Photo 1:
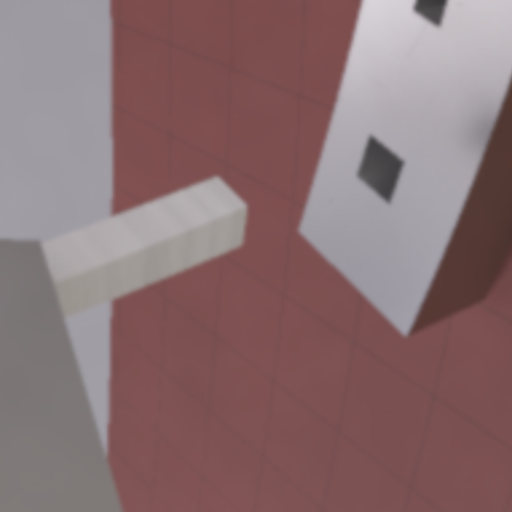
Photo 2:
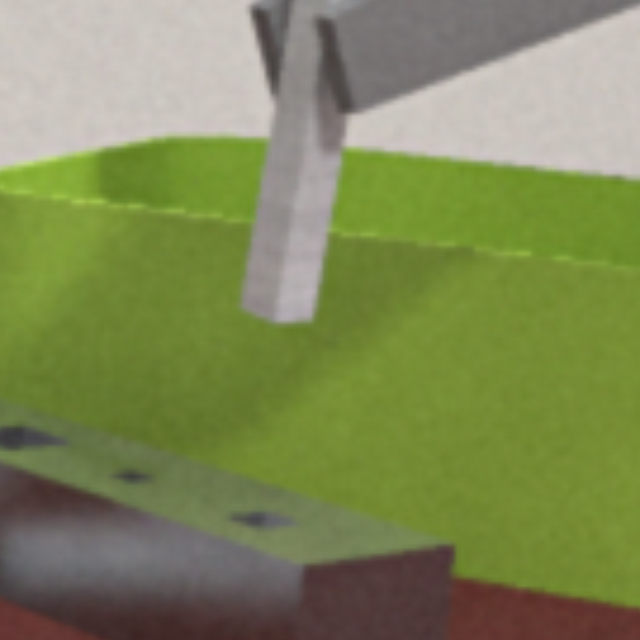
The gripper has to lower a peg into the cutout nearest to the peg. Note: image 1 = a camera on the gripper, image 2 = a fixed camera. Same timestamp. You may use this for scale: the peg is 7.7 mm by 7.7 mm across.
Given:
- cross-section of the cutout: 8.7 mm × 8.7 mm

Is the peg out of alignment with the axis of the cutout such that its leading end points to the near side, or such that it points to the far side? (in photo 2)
Far side
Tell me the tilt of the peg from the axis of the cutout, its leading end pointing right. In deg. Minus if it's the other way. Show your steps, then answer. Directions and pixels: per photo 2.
Leading end at (276, 313)
30 mm back along its center line: (310, 118)
If it were straight, that would be at (292, 113)
The difference has a component of 18.5 px right
At about 6.87 px/mm, that's 18.5 / 6.87 = 2.7 mm
Its rear end leans asin(2.7 / 30) = 5° that way, so its leading end points left
=> -5
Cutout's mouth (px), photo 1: (379, 169)
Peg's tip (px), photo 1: (229, 211)
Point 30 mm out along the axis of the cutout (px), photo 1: (242, 210)
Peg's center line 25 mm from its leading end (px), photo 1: (82, 269)
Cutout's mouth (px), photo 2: (263, 520)
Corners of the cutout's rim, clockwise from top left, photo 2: (222, 516), (265, 511), (304, 523), (260, 529)
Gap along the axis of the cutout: 32.0 mm
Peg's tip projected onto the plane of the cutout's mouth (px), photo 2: (259, 520)
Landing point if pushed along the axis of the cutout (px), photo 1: (376, 167)
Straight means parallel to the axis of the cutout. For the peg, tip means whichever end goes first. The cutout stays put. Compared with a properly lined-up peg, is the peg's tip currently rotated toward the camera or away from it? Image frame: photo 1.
The tip is rotated 6° toward the camera.
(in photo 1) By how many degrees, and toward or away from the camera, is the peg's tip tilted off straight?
6 degrees, toward the camera.
